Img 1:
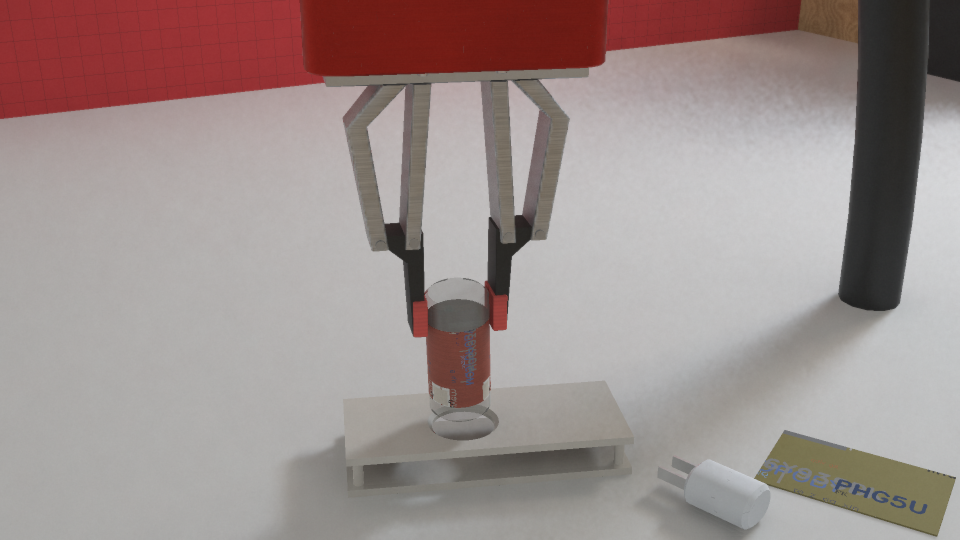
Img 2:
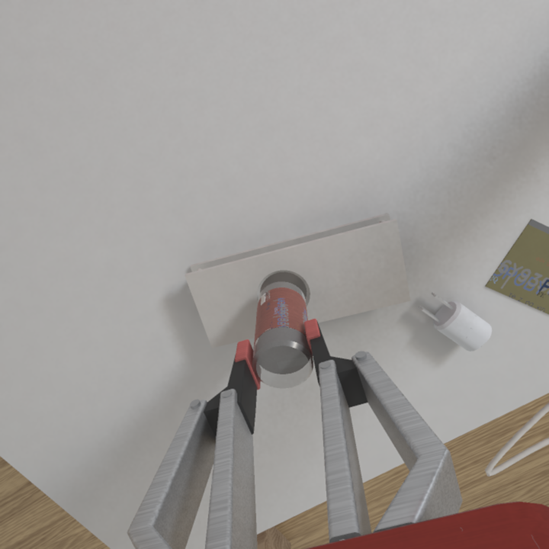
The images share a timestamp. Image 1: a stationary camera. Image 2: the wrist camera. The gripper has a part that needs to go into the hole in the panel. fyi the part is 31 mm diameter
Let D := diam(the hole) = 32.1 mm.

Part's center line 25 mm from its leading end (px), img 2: [282, 322]

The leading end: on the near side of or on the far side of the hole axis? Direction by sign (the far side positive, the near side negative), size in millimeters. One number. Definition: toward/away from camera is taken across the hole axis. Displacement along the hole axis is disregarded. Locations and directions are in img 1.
0
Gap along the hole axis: 9 mm
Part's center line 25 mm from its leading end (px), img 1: [458, 364]

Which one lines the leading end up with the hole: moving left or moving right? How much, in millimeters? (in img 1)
1 mm right

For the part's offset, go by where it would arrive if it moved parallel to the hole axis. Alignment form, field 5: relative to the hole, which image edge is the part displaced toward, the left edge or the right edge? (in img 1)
Left edge

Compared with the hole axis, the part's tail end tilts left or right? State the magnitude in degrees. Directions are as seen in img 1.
1 degree left

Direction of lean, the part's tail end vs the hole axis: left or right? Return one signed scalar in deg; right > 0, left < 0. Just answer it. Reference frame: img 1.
-1
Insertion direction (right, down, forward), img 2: [0.02, -0.35, 0.94]
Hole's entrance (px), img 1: [463, 421]
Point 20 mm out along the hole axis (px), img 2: [284, 308]
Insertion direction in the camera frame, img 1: [0.00, 0.92, 0.39]
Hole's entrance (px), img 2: [283, 295]
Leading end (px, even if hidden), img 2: [281, 301]
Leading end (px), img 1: [460, 405]
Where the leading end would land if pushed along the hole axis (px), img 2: [281, 295]
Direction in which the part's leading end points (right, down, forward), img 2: [0.03, -0.43, 0.90]

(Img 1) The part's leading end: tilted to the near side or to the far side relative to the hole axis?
Far side

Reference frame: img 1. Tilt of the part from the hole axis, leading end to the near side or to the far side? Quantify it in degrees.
5 degrees to the far side
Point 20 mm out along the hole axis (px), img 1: [463, 386]
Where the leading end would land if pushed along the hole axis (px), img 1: [460, 421]

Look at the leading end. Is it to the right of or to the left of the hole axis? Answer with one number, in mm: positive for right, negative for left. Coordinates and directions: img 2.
-1

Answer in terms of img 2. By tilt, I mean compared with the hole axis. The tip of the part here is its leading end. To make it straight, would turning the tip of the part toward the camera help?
No
